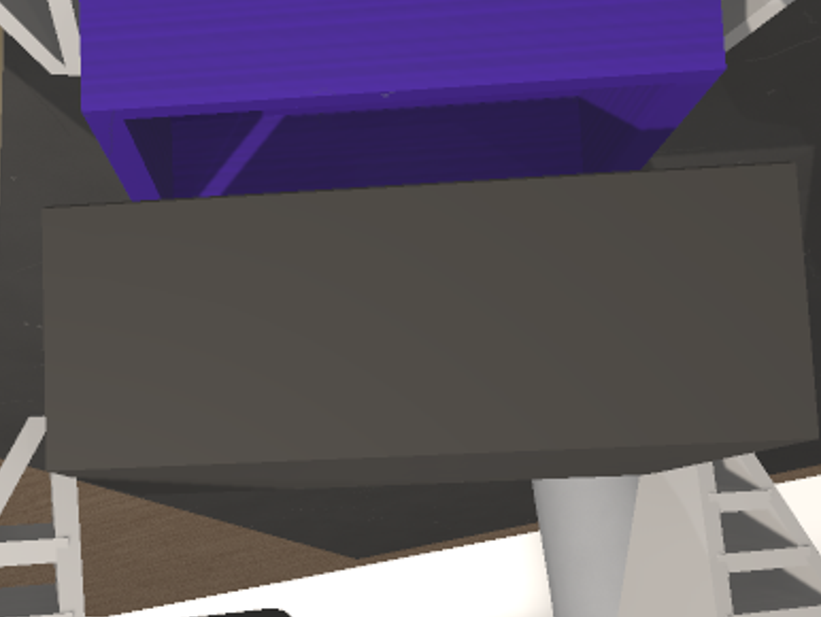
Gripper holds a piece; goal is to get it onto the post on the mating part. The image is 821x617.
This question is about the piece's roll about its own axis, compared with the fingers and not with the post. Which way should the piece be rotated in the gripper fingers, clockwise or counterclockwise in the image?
Clockwise

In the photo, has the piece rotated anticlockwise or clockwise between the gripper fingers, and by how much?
It has rotated 18° anticlockwise between the fingers.
